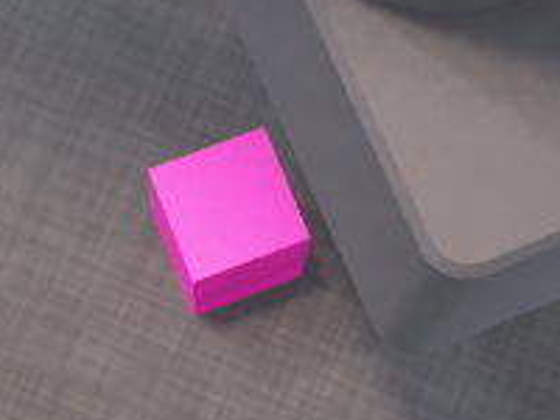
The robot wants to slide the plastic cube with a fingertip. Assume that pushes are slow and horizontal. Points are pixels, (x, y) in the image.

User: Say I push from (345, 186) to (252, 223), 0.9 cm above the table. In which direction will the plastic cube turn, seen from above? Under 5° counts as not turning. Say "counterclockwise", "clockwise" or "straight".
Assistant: straight

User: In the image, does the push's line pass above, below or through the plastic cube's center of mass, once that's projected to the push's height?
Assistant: Through it

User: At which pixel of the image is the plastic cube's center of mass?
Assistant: (227, 225)

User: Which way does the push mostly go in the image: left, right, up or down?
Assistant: left
